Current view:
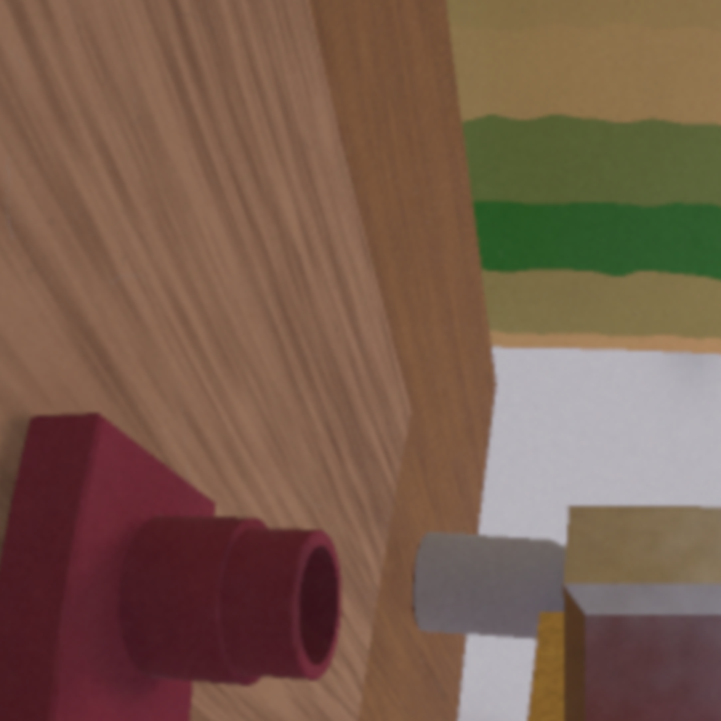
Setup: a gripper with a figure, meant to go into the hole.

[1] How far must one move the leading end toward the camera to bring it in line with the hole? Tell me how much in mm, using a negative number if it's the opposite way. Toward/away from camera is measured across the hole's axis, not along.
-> -1.6
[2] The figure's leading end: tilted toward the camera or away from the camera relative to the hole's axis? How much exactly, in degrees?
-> 1.0° away
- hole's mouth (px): (319, 605)
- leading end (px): (423, 581)
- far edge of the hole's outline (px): (338, 605)
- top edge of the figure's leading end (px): (427, 534)
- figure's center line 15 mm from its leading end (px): (504, 586)
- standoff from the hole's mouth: 20.5 mm
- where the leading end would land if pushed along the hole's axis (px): (318, 576)
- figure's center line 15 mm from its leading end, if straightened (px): (504, 584)
